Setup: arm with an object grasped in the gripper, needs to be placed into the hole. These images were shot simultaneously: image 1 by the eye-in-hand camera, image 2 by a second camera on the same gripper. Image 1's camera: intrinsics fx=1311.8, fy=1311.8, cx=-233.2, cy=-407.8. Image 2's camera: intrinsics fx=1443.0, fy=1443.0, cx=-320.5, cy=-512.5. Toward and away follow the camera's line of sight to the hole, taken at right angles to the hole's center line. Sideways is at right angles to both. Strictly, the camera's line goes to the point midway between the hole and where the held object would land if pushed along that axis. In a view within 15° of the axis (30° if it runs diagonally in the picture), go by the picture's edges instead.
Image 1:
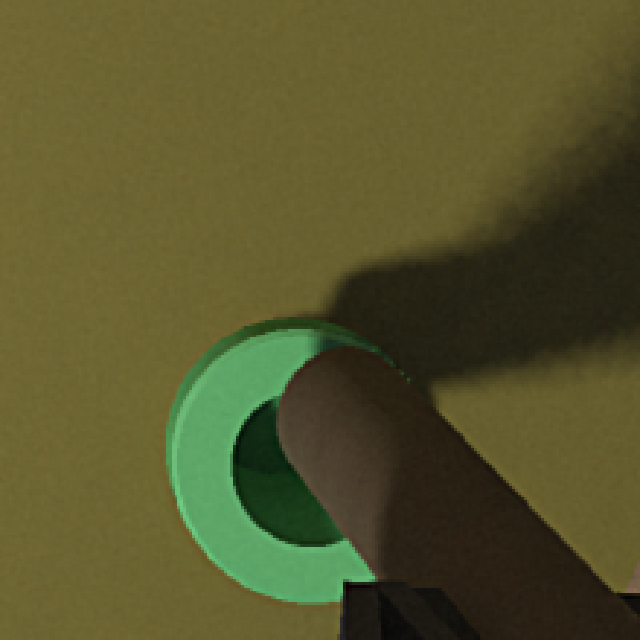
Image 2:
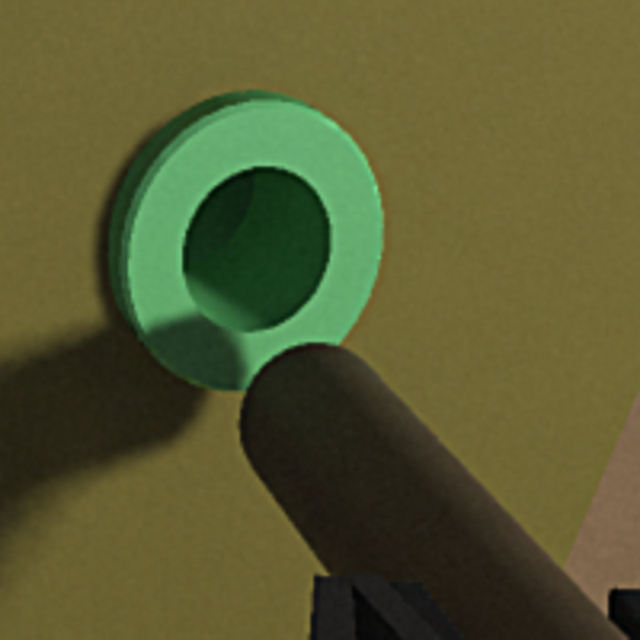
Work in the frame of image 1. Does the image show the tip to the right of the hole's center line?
Yes
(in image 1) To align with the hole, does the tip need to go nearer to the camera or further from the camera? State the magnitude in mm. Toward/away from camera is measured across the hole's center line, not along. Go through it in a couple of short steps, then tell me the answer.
Image 1: tip at [345, 418], hole at [307, 468]
Image 2: tip at [314, 420], hole at [257, 249]
Let g be the gap along the axis, d the offset away from image 1's camera, and s the offset to the right in image 1
s ≈ 4.5 mm
In image 1 it looks -1.5 mm out along the axis: 0.56 g + 0.83 d - 0.02 s = -1.5
In image 2 it looks 8.5 mm out along the axis: 0.67 g - 0.71 d - 0.2 s = 8.5
Solving: g = 7.1 mm, d = -6.5 mm
Final answer: Further, 6.5 mm
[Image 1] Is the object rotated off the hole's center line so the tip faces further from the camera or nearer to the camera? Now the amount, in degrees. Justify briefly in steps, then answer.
If it were straight, the object would be seen about 34° from end-on
It's seen about 40° from end-on
Its back end leans 40 - 34 = 6° further from the camera, so its tip points nearer to the camera
Final answer: Nearer, 6°
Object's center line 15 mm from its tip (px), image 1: [468, 562]
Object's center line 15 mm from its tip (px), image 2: [449, 584]
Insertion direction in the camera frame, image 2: [-0.21, -0.02, 0.98]
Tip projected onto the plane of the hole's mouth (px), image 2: [252, 357]
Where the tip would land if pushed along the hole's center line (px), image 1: [310, 366]
